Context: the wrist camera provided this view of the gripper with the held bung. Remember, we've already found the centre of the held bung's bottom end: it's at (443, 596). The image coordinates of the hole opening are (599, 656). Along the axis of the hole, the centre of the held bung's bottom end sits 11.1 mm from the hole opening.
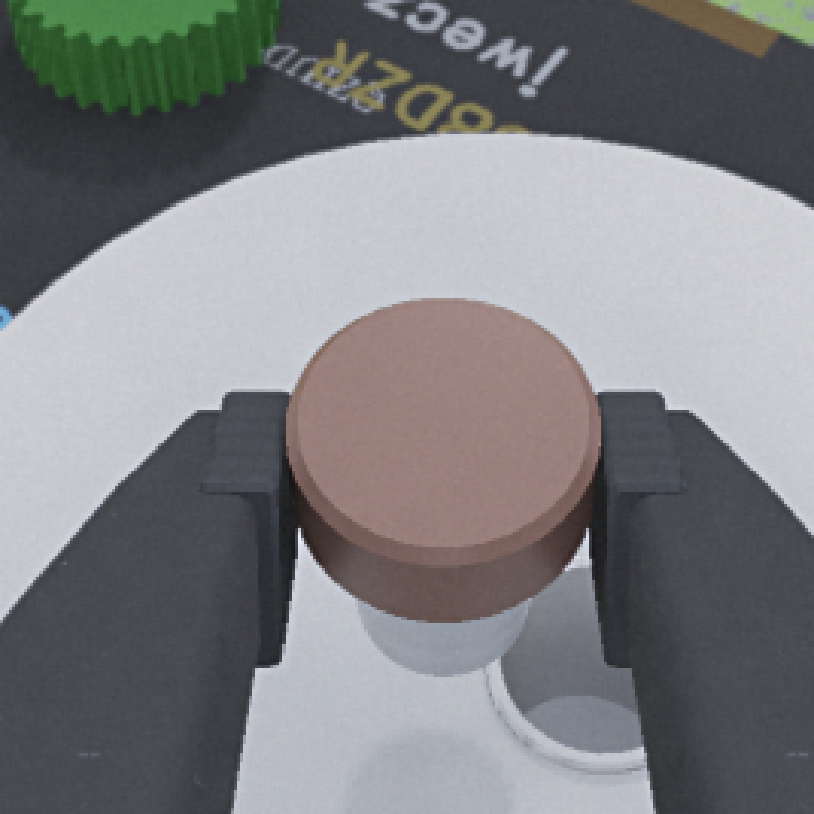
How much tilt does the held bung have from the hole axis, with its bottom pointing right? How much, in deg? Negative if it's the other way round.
0

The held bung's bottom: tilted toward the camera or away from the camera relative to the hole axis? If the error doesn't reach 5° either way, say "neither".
neither
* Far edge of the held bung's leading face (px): (450, 520)
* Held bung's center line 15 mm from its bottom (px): (443, 507)
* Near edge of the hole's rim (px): (596, 753)
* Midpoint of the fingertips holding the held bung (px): (443, 474)
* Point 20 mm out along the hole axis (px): (613, 546)
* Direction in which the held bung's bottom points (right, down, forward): [0.00, 0.70, 0.71]
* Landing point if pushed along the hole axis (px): (443, 654)
